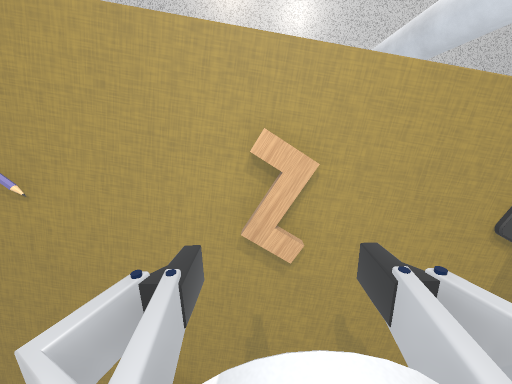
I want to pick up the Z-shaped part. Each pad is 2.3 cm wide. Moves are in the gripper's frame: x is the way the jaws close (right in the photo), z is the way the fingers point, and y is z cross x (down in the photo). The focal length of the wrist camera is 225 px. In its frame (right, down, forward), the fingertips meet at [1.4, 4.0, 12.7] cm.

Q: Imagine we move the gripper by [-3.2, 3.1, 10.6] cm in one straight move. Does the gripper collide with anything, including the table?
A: No
